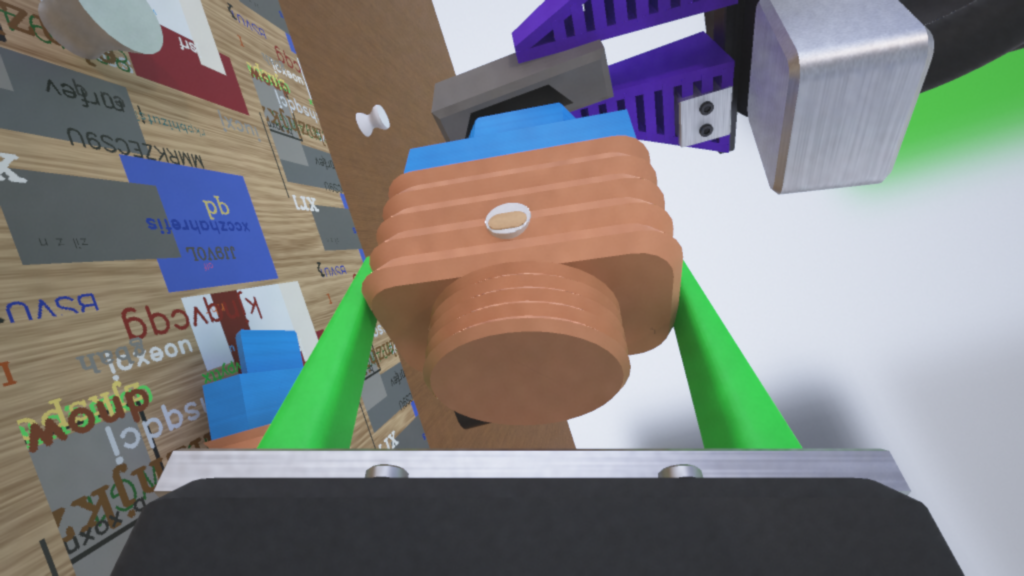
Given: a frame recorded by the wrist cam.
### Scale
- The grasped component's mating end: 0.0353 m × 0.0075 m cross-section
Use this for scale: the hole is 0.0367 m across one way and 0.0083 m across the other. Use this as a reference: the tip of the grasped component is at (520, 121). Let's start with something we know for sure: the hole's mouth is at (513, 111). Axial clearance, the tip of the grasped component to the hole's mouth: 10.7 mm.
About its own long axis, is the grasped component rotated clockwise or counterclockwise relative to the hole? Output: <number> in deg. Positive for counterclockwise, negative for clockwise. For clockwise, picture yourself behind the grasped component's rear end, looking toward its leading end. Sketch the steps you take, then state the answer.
Across its leading end, its midline runs from (467, 131) to (574, 111)
Matched to the hole, that would run from (470, 137) to (573, 104)
So it's rolled about 8° clockwise
Final answer: -8

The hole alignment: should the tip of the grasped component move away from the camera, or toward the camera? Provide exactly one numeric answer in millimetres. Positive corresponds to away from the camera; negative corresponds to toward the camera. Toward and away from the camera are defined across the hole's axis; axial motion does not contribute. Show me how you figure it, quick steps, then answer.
Leading end at (520, 121), hole at (513, 111)
Gap along the axis ≈ 10.7 mm
Pushed straight in, it lands at (517, 105)
Its miss has a component of 5.0 px toward the camera
Scale that way ≈ 3.13 px/mm
Offset = 5.0 / 3.13 = 1.6 mm
Final answer: 1.6

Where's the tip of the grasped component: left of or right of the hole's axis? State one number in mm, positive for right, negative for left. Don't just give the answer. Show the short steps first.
Leading end at (520, 121), hole at (513, 111)
Gap along the axis ≈ 10.7 mm
Pushed straight in, it lands at (517, 105)
Its miss has a component of 5.2 px right
Scale that way ≈ 3.25 px/mm
Offset = 5.2 / 3.25 = 1.6 mm
Final answer: 1.6

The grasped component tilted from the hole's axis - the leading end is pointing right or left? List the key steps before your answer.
Leading end at (520, 121)
50 mm back along its center line: (522, 238)
If it were straight, that would be at (537, 230)
The difference has a component of 15.3 px left
At about 4.57 px/mm, that's 15.3 / 4.57 = 3.3 mm
Its rear end leans asin(3.3 / 50) = 4° that way, so its leading end points right
Final answer: Right

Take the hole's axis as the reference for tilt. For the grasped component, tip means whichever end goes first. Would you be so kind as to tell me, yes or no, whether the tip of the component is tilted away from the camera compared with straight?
No
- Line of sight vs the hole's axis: 26°
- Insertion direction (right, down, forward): [-0.06, -0.72, 0.69]
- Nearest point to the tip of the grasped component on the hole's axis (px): (515, 127)
